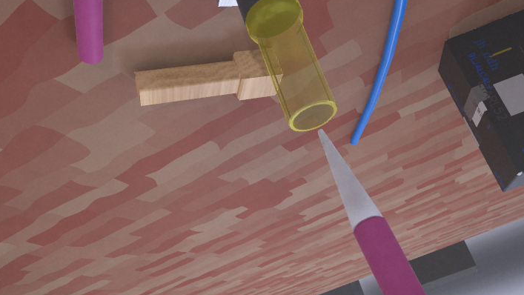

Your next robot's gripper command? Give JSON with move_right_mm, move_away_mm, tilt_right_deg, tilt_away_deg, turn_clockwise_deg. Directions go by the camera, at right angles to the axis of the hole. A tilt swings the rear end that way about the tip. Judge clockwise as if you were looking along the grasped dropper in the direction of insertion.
{"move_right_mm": -0.5, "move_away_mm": 0.3, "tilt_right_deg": -4, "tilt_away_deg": 7, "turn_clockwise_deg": 0}
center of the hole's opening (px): (313, 117)
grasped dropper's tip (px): (320, 130)
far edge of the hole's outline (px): (316, 126)
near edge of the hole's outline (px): (309, 107)
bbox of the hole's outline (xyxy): [292, 104, 333, 129]
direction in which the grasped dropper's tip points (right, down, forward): [-0.32, -0.83, 0.46]
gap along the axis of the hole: 5.7 mm
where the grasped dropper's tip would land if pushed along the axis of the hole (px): (314, 116)
